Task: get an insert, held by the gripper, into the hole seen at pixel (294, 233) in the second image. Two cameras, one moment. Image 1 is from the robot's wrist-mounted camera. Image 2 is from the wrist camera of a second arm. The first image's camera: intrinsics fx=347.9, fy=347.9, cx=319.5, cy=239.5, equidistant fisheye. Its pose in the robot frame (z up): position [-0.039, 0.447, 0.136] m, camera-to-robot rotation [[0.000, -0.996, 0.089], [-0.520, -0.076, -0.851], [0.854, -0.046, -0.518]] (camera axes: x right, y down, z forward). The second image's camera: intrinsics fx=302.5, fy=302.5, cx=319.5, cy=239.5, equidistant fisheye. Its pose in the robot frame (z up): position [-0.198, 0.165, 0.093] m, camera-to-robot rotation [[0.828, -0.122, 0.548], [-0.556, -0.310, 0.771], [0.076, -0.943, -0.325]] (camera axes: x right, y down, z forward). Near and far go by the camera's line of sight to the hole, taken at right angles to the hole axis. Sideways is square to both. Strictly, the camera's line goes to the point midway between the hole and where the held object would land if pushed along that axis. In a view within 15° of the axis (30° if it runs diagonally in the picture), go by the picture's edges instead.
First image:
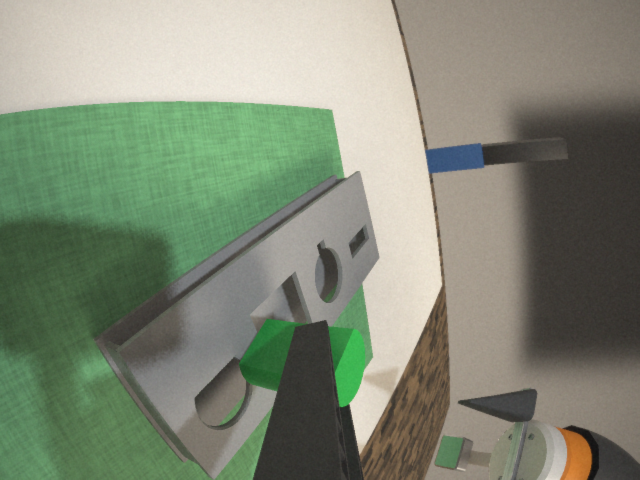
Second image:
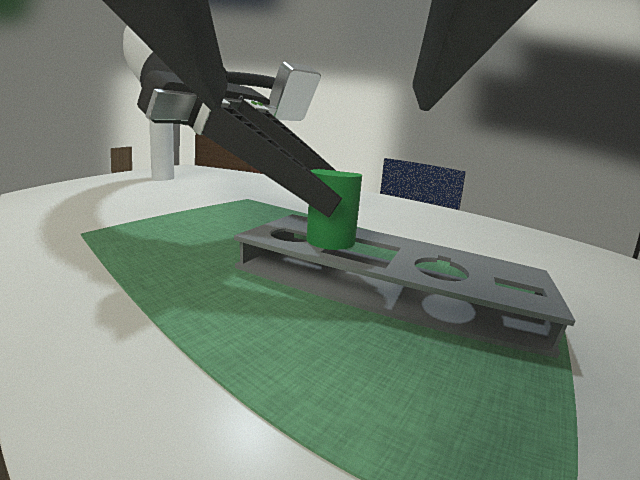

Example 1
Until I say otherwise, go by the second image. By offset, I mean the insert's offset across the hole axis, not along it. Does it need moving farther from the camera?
Yes.

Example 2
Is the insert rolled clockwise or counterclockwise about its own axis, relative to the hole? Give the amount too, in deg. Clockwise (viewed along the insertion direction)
Counterclockwise, 14 degrees

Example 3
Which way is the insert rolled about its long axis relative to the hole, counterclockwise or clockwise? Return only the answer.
Counterclockwise

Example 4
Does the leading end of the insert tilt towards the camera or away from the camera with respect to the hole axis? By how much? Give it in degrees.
Away, 1 degree

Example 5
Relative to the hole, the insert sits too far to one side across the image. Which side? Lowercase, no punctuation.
right

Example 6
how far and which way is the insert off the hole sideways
25.9 mm right

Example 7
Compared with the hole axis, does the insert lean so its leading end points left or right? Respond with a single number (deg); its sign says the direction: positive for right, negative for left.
+1

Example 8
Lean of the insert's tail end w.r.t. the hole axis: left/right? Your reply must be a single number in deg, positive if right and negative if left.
-1
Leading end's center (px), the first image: (262, 352)
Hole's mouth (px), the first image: (225, 392)
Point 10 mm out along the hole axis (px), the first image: (241, 397)
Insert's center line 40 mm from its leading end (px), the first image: (335, 365)
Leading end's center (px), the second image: (330, 240)
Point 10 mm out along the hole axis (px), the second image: (295, 220)
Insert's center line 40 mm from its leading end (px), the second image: (335, 182)
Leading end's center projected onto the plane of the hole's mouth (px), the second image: (330, 241)
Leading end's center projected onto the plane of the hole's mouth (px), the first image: (260, 351)
